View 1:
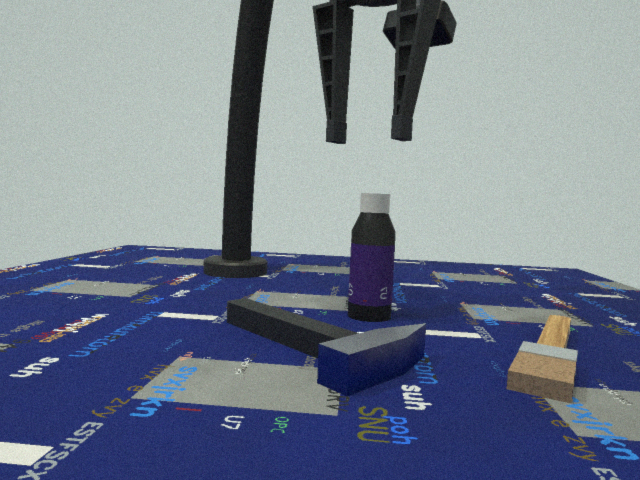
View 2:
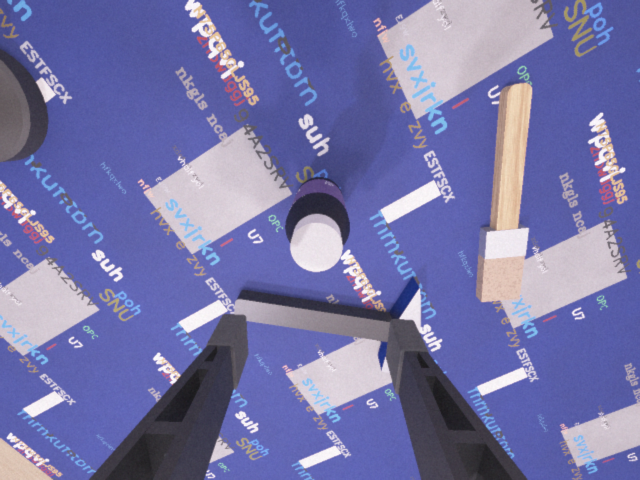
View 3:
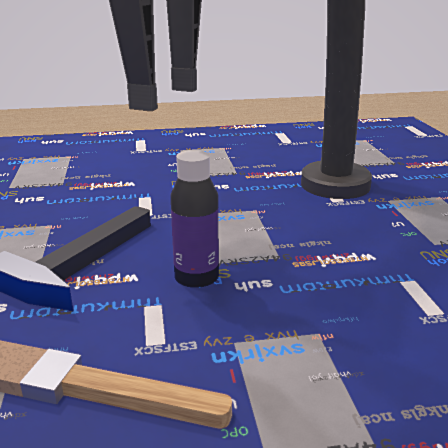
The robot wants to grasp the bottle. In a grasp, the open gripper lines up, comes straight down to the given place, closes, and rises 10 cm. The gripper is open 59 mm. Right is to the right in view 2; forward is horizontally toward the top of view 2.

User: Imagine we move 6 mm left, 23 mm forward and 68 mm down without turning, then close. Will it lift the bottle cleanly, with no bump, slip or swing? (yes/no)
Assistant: yes

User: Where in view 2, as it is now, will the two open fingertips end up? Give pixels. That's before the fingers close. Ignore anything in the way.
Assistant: [259, 232] and [357, 235]

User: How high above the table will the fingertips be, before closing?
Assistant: 97 mm
